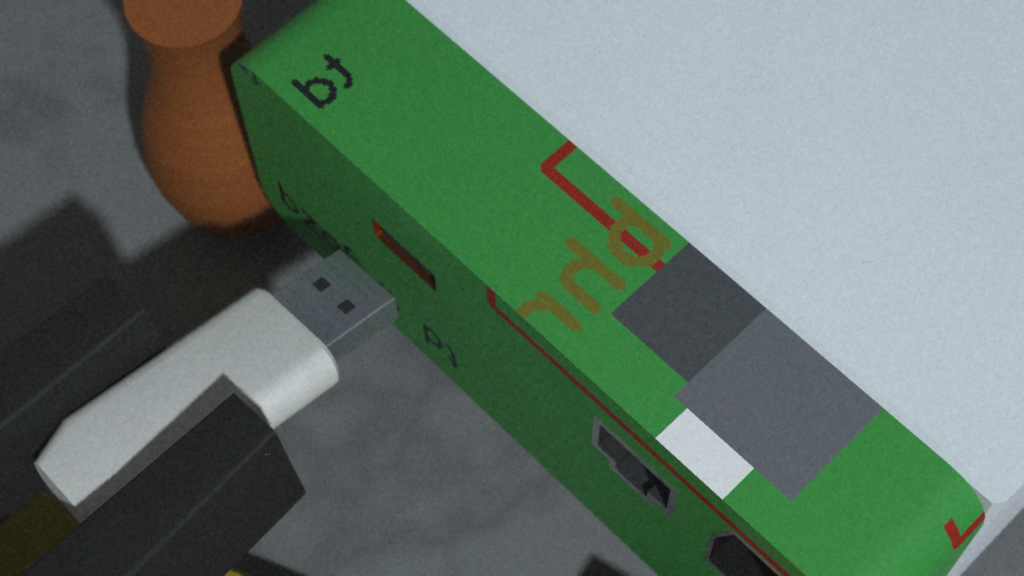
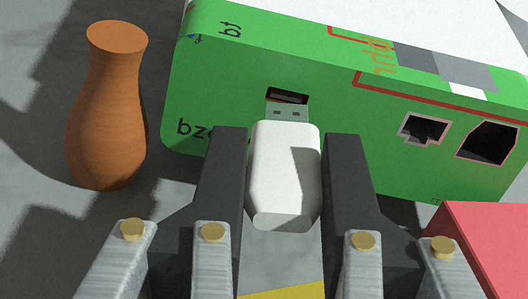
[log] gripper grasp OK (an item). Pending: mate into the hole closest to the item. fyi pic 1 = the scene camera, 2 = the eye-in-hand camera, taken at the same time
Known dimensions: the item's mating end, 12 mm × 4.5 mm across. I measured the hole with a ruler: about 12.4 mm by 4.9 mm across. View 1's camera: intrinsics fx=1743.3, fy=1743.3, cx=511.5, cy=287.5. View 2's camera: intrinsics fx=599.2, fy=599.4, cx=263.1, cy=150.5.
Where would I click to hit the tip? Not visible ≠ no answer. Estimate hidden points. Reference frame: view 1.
[369, 282]
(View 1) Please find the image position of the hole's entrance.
[404, 255]
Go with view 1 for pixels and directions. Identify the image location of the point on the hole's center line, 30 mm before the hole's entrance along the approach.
[234, 398]
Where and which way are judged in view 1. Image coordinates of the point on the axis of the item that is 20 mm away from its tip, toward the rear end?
[250, 366]
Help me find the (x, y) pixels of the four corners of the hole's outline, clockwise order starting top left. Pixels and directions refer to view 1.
[371, 217], [434, 275], [436, 292], [374, 234]
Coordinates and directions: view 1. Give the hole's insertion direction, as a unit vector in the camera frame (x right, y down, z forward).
[0.71, -0.63, 0.31]
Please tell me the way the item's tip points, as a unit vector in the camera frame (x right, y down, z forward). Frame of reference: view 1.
[0.74, -0.55, 0.39]
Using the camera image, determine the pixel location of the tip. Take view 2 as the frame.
[286, 109]
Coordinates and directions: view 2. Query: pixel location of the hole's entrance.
[286, 97]
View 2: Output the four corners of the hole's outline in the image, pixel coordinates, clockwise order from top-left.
[268, 86], [309, 95], [305, 108], [264, 99]
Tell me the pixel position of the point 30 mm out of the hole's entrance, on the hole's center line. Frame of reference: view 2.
[286, 166]
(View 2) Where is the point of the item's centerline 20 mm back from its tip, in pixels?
[284, 148]
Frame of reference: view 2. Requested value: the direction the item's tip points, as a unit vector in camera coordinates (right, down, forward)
[0.05, -0.56, 0.83]
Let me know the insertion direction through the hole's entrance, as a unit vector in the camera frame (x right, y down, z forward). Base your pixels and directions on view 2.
[0.03, -0.65, 0.76]
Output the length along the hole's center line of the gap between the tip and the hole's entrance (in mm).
6 mm
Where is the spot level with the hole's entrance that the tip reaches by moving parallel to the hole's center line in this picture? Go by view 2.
[286, 97]
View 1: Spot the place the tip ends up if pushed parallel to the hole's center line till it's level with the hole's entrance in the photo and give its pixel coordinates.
[403, 254]
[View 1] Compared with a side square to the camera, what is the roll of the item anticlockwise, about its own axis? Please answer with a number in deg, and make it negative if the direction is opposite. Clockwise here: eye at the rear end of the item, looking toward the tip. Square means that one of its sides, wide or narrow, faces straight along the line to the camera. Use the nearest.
36
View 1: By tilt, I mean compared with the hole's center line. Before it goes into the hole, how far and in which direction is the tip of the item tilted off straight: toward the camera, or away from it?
4° away from the camera
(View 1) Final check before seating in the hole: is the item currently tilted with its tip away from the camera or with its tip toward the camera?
It is tilted with its tip 4° away from the camera.
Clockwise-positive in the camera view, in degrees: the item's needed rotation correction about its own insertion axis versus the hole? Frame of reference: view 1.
11°
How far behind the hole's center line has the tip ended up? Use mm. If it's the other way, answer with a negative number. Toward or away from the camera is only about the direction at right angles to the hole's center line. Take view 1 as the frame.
0
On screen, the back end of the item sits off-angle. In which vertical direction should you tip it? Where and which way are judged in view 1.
Down
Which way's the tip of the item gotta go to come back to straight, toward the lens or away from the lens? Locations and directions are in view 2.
Toward
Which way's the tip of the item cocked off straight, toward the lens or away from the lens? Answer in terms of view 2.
Away
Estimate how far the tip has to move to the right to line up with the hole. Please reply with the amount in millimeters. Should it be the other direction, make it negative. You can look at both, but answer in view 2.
0
